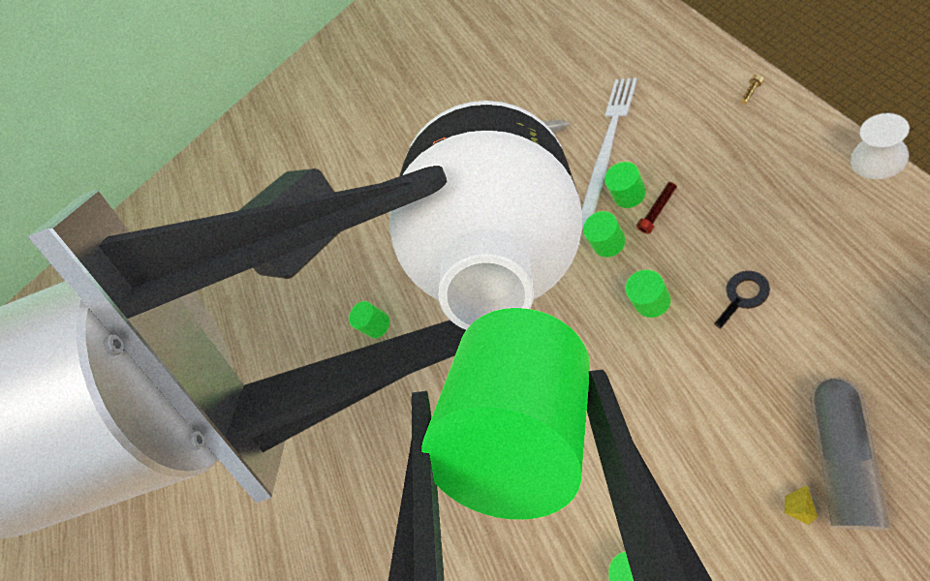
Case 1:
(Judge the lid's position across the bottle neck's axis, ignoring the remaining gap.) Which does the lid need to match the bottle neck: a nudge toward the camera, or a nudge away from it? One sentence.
It needs a nudge toward the camera.
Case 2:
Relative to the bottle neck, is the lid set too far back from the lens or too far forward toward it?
Too far back from the lens, 2 mm.
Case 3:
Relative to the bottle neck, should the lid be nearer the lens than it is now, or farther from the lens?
Nearer
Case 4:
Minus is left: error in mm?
7 mm
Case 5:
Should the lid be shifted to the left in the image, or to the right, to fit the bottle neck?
It should be shifted to the left.
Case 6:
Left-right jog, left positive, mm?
7 mm
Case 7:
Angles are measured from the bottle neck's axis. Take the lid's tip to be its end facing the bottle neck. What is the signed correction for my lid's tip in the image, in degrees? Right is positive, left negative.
-11°
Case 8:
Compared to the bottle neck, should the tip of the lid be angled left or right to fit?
Left.
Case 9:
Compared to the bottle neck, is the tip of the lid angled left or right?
Right.
